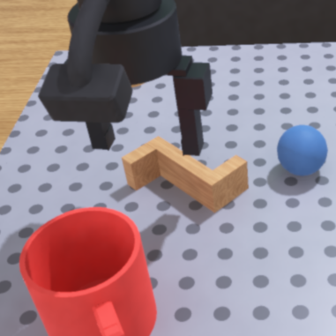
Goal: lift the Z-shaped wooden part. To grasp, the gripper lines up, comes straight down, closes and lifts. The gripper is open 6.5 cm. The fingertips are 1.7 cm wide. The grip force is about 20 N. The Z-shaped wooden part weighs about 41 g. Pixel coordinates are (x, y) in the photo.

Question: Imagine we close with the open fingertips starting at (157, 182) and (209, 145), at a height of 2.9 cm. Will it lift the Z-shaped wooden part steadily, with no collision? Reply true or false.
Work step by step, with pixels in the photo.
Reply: Way in: clear.
The fingers overlap it by 0.4 cm from their tips.
Width at the pads: 1.4 cm
Once gripped, the pads press on it head-on.
Weight: about 41 g
Center of mass: (185, 173), 0.1 cm horizontally from the middle of where it's gripped
The pads can hold that.
Answer: true
